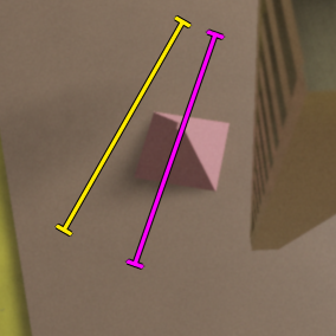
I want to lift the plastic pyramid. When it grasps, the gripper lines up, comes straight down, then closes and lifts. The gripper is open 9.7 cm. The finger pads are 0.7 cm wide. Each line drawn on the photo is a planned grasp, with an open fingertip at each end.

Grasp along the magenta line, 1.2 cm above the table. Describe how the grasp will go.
It slips out of the fingers as they lift.
